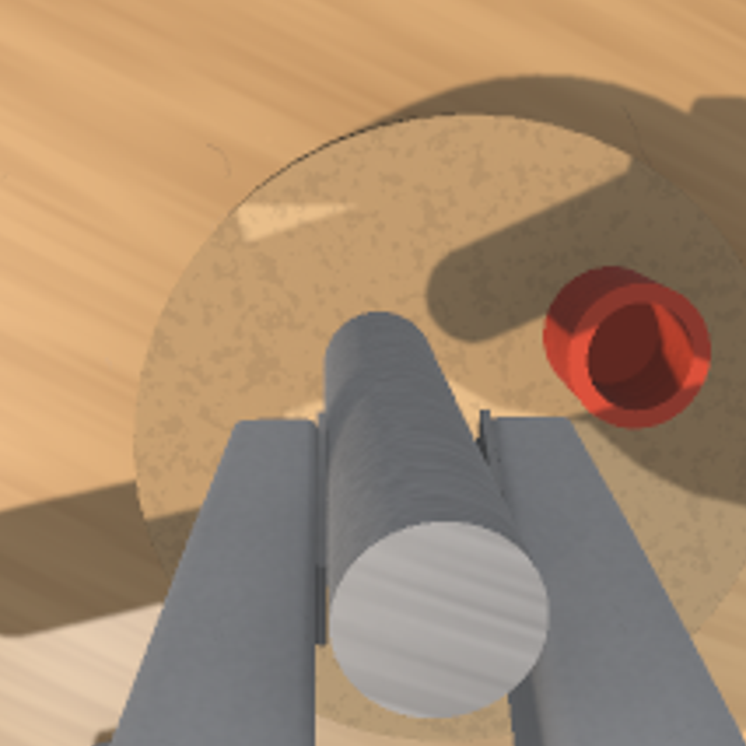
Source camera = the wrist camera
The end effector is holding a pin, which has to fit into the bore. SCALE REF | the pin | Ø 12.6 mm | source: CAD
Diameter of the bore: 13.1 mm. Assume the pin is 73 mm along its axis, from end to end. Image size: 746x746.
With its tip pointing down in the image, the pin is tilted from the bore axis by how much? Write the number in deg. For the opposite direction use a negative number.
0

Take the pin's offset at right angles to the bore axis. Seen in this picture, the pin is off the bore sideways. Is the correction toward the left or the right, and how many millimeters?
Toward the right, 30.9 mm

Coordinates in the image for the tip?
(378, 364)

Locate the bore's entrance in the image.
(640, 356)

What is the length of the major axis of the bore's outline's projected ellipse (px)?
111 px

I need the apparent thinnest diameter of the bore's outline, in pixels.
102 px

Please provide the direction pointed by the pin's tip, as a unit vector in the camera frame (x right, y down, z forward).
[0.00, -0.01, 1.00]

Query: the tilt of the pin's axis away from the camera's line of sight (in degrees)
12 deg

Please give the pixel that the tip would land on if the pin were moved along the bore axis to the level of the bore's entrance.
(378, 364)
